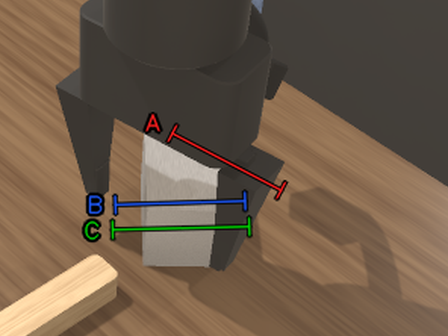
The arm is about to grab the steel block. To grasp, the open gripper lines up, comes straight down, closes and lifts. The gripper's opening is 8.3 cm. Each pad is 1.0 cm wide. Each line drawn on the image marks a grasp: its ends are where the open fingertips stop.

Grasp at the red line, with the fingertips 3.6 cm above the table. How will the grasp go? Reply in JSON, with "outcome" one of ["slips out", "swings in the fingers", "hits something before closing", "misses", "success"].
{"outcome": "slips out"}
